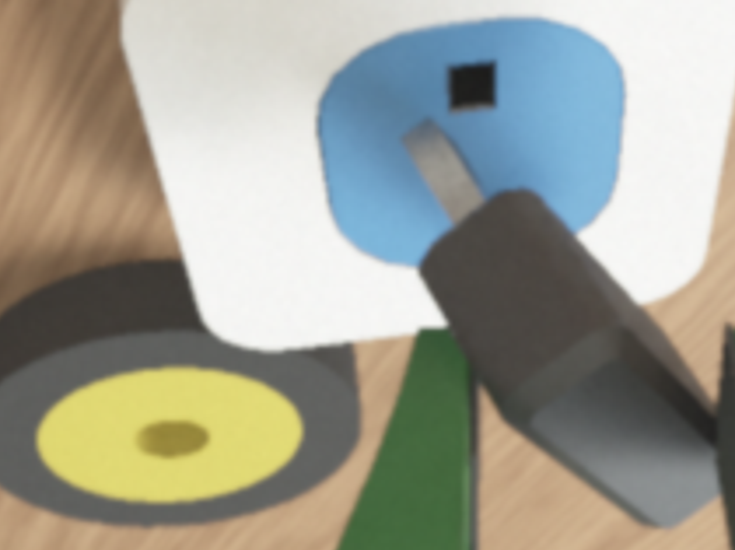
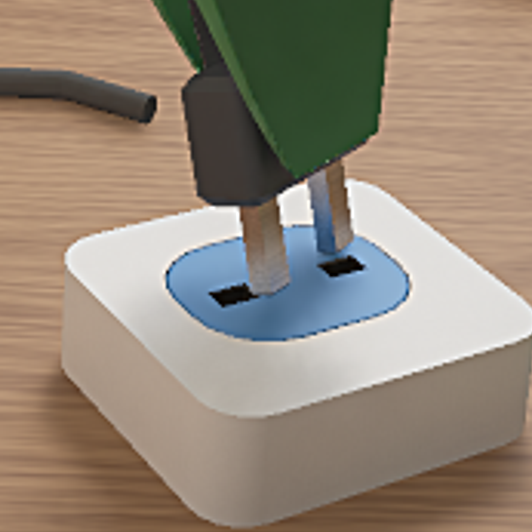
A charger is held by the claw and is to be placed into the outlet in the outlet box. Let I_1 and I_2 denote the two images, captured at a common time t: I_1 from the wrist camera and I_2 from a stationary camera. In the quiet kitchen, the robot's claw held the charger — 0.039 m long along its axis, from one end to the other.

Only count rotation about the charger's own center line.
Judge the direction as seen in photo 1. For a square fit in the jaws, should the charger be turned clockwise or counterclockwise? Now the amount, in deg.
clockwise, 28°
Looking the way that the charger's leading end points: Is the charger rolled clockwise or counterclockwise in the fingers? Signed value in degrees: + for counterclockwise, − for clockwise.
28
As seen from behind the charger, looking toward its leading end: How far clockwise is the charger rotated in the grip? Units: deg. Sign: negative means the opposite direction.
-28
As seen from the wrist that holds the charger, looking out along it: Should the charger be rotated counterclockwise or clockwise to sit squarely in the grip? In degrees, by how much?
clockwise, 28°
